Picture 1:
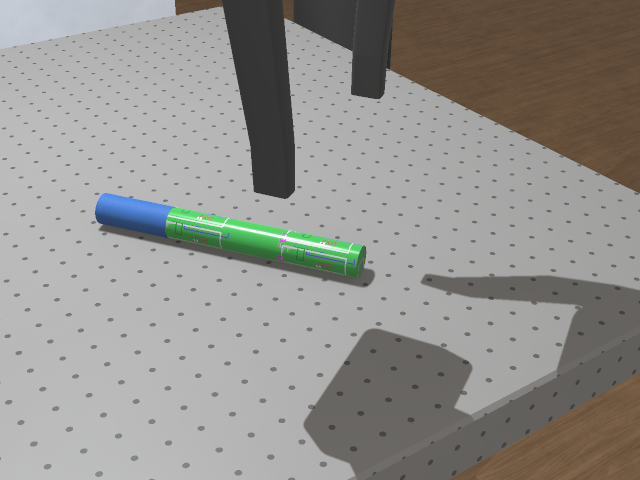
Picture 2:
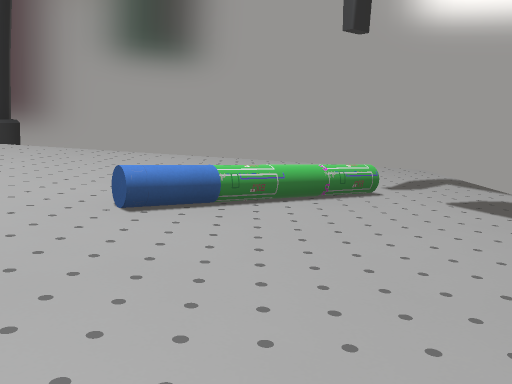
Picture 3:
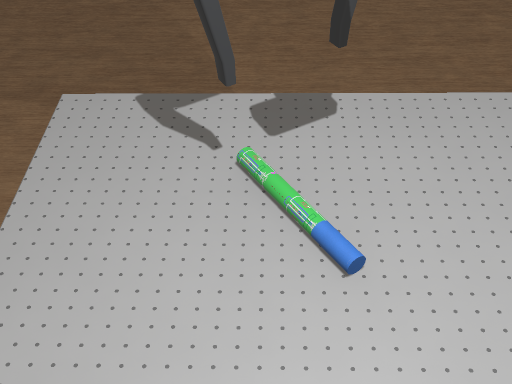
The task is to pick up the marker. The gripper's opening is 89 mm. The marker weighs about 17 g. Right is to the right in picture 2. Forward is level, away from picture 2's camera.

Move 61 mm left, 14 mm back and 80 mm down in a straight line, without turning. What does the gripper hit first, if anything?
Nothing
